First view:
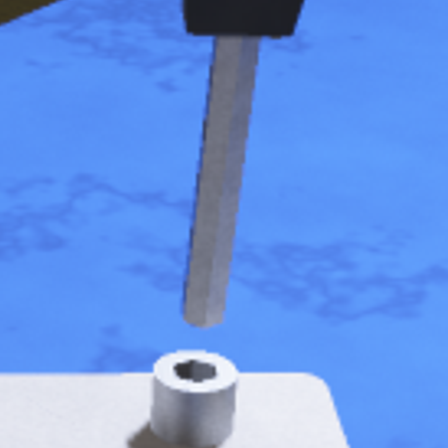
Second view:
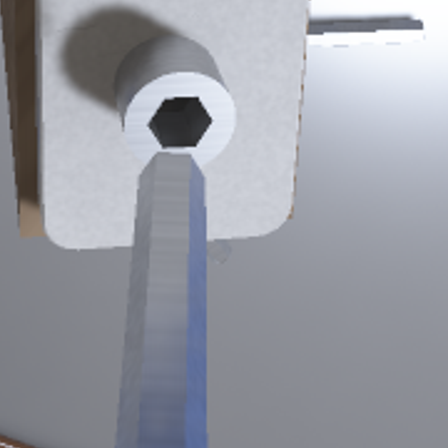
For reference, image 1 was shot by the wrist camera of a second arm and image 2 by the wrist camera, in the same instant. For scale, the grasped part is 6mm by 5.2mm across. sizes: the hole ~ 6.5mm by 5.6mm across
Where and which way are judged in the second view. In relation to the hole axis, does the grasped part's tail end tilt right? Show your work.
Leading end at [172, 175]
30 mm back along its center line: [162, 426]
If it were straight, that would be at [248, 416]
The difference has a component of 84.7 px left
At about 15.09 px/mm, that's 84.7 / 15.09 = 5.6 mm
Its tail end leans asin(5.6 / 30) = 11° that way, so its leading end points right
So: No

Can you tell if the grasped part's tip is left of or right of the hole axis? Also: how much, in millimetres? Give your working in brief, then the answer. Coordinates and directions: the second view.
Leading end at [172, 175], hole at [180, 122]
Gap along the axis ≈ 9.2 mm
Pushed straight in, it lands at [156, 124]
Its miss has a component of 23.2 px left
Scale that way ≈ 10.35 px/mm
Offset = 23.2 / 10.35 = 2.2 mm
So: Left, 2.2 mm

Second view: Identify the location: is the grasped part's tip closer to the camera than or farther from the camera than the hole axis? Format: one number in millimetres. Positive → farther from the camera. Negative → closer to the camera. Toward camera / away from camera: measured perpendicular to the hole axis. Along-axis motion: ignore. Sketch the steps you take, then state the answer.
The second view: leading end at [172, 175], hole at [180, 122]
The first view: leading end at [201, 316], hole at [195, 371]
Let g be the gap along the axis, d the offset away from the second view's camera, and s the offset to the right in the second view
s ≈ -2.2 mm
In the second view it looks 4.2 mm out along the axis: 0.52 g + 0.85 d + 0.02 s = 4.2
In the first view it looks 6.9 mm out along the axis: 0.88 g + 0.21 d + 0.43 s = 6.9
Solving: g = 9.0 mm, d = -0.5 mm
So: -0.5
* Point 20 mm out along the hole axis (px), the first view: [204, 232]
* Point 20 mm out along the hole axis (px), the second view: [223, 244]
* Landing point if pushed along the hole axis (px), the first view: [197, 379]

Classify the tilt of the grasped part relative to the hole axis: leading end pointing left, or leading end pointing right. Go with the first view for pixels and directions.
Left

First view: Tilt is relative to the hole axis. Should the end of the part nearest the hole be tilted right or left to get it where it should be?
right
